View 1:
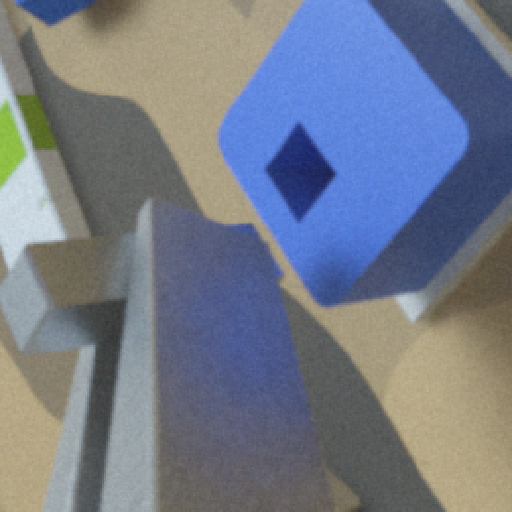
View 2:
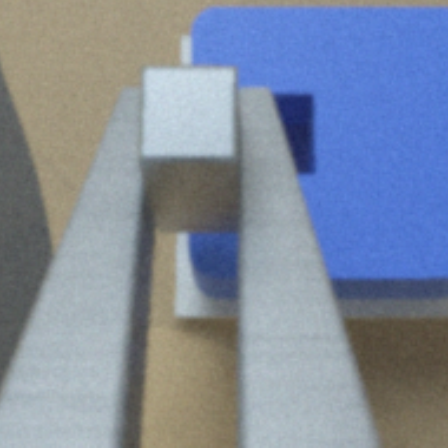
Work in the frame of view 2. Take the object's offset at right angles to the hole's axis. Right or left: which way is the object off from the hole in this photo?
It's off to the left.
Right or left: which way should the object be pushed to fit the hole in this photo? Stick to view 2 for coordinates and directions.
It should be pushed to the right.
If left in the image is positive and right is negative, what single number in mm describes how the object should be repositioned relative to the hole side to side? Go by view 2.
-9 mm
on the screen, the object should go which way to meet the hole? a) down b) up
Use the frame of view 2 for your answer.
b
